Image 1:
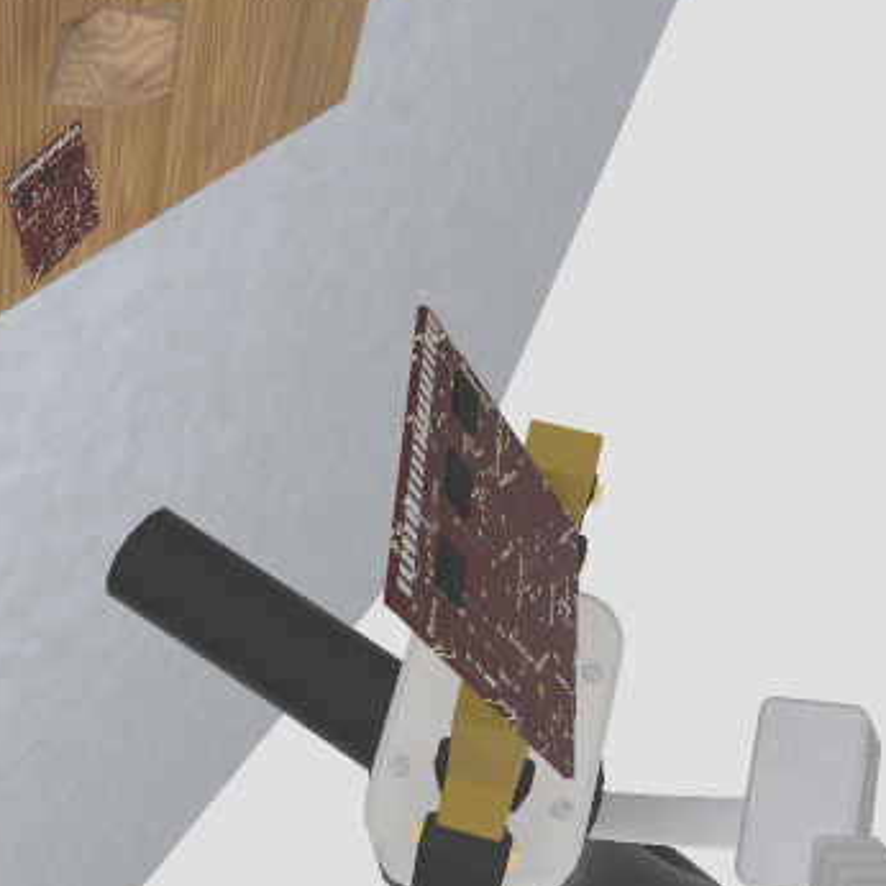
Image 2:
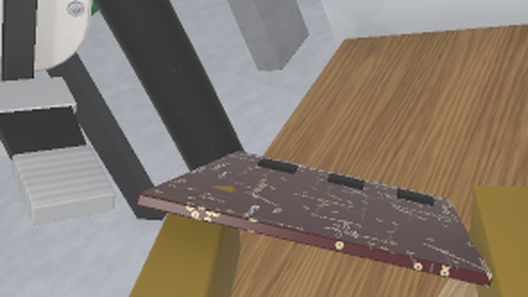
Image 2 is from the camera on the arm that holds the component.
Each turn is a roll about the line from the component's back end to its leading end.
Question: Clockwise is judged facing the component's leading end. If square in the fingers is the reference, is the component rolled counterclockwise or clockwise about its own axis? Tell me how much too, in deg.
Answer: counterclockwise, 12.6°
